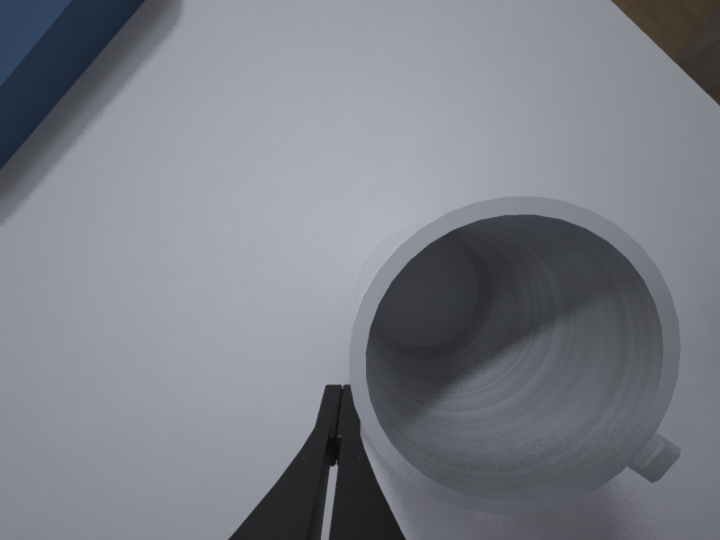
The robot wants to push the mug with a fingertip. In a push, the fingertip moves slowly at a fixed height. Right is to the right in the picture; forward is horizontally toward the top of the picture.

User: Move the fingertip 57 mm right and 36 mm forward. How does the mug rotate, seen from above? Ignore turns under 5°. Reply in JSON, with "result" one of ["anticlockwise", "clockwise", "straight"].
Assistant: {"result": "anticlockwise"}

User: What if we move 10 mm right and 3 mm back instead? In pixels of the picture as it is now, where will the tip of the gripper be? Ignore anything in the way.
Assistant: [363, 401]

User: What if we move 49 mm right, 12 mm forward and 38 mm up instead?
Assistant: [471, 425]
